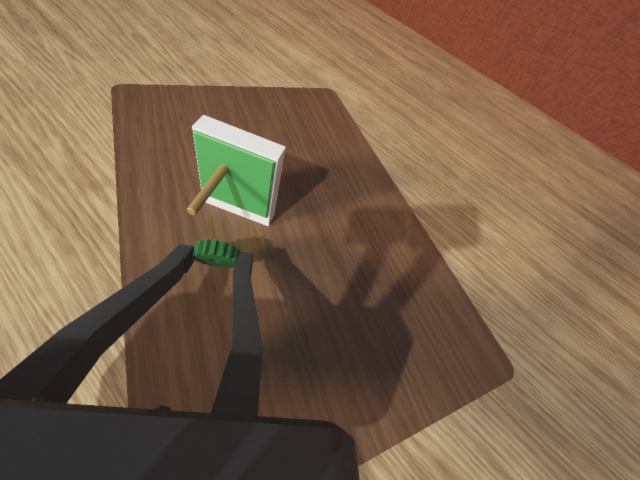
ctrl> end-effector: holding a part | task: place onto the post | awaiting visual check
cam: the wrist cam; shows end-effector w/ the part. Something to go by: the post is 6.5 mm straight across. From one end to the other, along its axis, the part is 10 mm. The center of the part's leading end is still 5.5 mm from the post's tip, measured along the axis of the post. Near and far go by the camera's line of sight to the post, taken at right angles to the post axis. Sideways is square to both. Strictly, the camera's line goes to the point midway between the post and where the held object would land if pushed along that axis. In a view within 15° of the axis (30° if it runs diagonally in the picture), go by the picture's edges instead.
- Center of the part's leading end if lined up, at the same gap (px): [186, 218]
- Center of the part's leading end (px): [218, 247]
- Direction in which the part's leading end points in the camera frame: [0.07, -0.92, 0.40]
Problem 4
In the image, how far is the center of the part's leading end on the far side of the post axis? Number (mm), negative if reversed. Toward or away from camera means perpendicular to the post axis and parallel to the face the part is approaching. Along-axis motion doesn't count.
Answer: 12.1
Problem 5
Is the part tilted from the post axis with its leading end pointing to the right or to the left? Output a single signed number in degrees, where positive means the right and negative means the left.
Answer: -18
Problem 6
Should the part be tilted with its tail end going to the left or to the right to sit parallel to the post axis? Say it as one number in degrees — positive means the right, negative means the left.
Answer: -18
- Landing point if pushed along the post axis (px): [222, 241]
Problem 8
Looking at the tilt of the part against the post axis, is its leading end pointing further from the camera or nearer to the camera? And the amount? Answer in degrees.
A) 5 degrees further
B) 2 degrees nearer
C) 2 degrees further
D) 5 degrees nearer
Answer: D
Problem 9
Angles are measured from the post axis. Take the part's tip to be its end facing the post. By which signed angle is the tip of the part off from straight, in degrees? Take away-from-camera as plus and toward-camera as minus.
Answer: -5°
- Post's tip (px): [191, 212]
